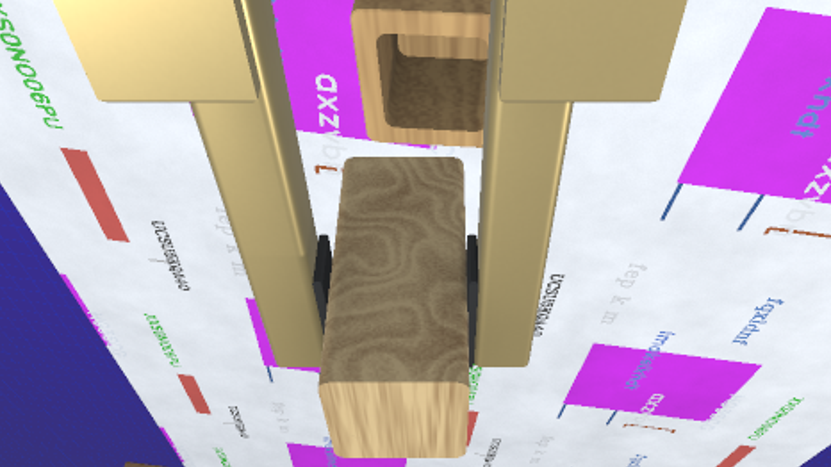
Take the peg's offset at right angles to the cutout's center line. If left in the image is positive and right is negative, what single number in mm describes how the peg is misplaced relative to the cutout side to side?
+2.3 mm

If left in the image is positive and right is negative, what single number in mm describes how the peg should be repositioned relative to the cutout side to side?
-2.3 mm

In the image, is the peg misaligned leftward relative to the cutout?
Yes

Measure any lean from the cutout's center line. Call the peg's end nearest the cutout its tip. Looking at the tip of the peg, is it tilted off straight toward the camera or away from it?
Away

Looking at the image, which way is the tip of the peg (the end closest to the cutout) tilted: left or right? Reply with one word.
left

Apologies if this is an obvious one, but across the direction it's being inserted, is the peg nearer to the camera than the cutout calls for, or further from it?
further
